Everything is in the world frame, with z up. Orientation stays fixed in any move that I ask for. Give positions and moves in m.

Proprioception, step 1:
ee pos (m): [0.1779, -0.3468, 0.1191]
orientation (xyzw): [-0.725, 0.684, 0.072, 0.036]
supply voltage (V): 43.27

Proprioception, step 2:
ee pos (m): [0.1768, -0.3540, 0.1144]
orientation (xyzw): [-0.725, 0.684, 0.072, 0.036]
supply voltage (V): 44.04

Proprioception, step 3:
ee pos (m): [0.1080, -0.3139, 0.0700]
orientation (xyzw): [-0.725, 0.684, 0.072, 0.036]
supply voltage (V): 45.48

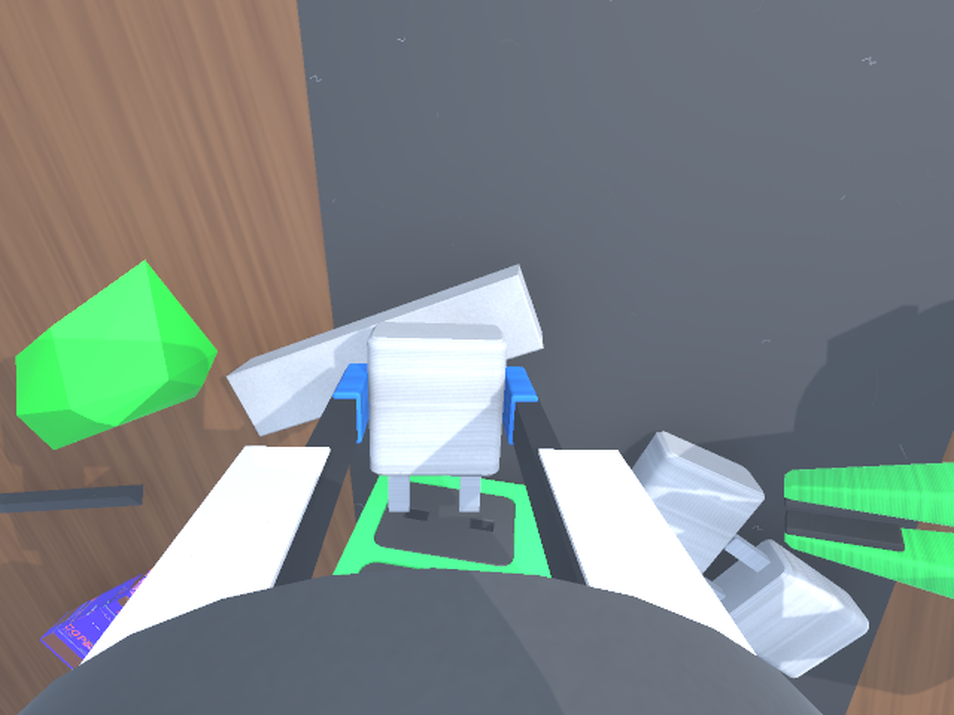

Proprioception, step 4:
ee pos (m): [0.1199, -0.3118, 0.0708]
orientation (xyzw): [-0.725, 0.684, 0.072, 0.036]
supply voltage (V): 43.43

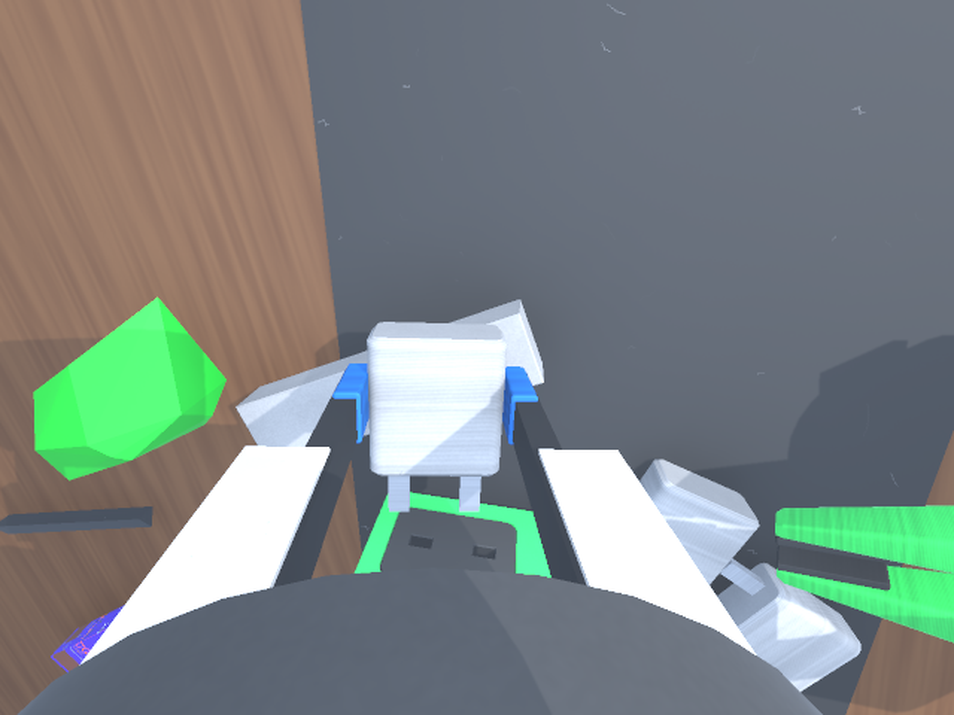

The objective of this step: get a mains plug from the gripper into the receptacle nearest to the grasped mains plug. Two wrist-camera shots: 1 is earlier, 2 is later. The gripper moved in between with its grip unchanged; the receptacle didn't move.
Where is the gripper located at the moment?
[0.1199, -0.3118, 0.0708]
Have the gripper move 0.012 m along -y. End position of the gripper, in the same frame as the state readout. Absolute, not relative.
[0.1199, -0.3238, 0.0708]
